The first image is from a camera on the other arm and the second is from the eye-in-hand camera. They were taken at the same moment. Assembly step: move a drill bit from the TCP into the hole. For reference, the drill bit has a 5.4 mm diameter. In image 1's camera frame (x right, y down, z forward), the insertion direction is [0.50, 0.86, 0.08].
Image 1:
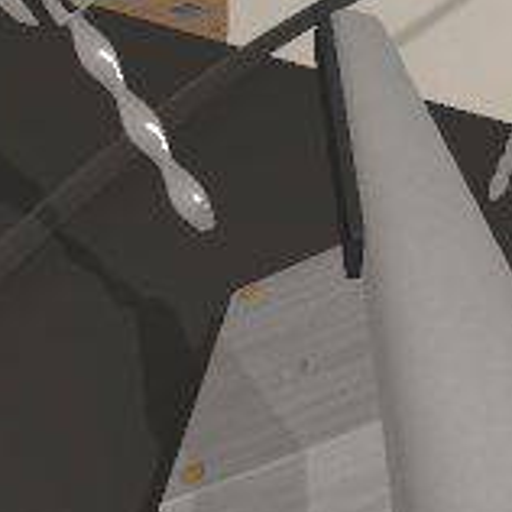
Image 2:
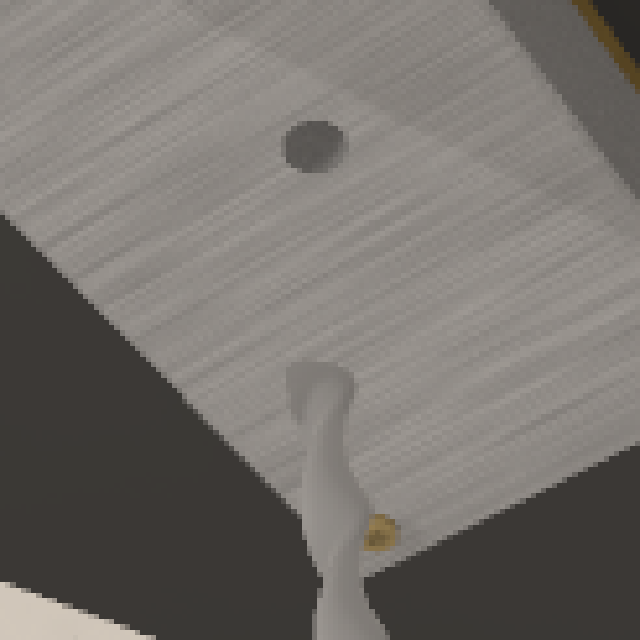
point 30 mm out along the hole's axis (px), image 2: (320, 380)
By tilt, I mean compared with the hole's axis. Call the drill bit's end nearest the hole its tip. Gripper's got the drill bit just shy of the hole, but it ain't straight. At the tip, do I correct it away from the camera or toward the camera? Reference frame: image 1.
Away
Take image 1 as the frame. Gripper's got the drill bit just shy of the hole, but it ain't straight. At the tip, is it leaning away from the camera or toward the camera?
Toward
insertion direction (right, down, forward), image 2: [-0.02, -0.71, 0.70]
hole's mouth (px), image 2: (315, 147)
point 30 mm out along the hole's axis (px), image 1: (203, 222)
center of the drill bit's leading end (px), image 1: (206, 226)
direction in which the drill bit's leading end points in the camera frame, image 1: [0.53, 0.85, 0.03]
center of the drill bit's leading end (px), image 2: (320, 373)
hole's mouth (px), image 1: (292, 371)
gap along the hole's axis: 29.1 mm
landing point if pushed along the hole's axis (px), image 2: (315, 147)
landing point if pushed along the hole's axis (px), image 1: (292, 370)
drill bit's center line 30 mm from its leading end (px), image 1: (106, 69)
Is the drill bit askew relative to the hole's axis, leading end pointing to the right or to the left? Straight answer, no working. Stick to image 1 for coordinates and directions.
right
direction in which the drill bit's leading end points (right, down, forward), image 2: [-0.08, -0.71, 0.70]
